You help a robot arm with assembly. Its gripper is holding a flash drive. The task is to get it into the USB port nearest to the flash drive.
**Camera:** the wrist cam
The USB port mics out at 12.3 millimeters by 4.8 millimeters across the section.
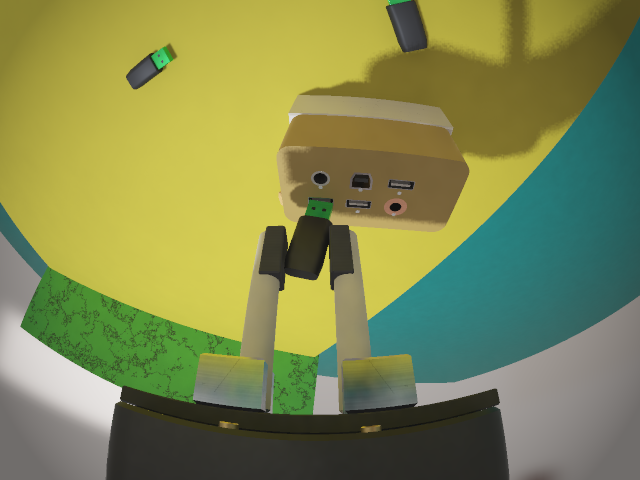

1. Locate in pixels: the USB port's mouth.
(320, 201)

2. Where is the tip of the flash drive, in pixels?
(321, 203)

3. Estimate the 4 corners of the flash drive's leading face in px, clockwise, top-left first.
(309, 199), (333, 202), (332, 208), (310, 205)

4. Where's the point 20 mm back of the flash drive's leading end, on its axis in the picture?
(312, 235)

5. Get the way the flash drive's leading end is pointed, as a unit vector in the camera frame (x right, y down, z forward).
[0.22, -0.80, 0.56]

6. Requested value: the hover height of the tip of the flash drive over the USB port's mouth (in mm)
1

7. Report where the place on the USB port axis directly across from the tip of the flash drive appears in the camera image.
(320, 203)

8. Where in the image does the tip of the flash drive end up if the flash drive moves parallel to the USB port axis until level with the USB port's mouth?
(321, 202)

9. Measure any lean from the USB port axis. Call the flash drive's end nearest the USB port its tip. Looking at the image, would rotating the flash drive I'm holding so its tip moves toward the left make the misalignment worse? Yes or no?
No

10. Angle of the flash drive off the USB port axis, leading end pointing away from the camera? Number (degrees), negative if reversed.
-5

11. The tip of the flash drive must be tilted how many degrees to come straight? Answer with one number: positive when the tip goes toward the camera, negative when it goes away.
-5°

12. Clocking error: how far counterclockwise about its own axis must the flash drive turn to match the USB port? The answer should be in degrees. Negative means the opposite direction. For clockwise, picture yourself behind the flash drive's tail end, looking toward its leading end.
0

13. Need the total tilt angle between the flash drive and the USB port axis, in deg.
8
